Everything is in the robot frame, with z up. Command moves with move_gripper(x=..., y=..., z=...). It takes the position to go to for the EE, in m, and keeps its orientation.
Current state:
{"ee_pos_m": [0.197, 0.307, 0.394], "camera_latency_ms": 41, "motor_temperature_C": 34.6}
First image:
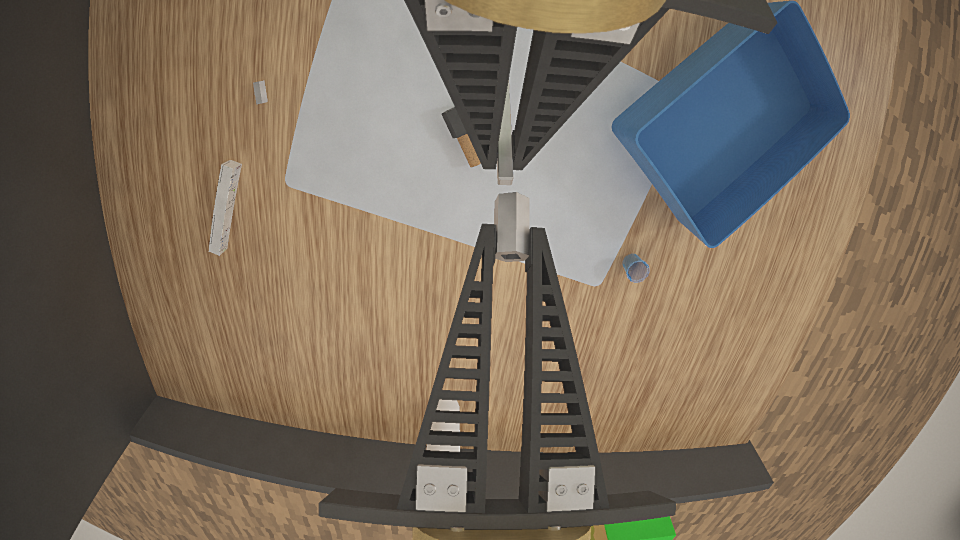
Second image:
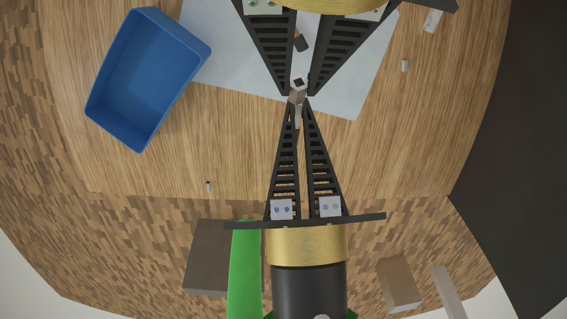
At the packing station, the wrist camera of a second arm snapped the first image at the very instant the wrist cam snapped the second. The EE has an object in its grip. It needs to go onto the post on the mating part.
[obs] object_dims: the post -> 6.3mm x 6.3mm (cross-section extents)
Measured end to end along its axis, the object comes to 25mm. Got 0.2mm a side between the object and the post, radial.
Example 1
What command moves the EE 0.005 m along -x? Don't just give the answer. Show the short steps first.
Now at [0.197, 0.307, 0.394]
Move by [-0.005, 0.000, 0.000]
x: 0.197 - 0.005 = 0.192
y: 0.307 + 0.000 = 0.307
z: 0.394 + 0.000 = 0.394
Answer: move_gripper(x=0.192, y=0.307, z=0.394)
